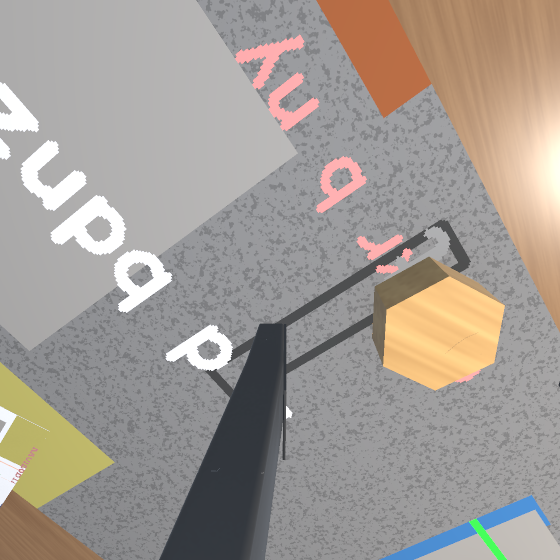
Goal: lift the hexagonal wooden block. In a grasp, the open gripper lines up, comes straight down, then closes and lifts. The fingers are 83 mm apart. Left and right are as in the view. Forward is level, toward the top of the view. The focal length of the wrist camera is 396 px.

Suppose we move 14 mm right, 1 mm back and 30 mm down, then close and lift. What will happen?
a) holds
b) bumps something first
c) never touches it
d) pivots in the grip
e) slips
a

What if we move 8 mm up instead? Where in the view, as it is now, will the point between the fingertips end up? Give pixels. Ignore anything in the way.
[435, 372]

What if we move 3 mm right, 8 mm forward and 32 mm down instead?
[408, 287]
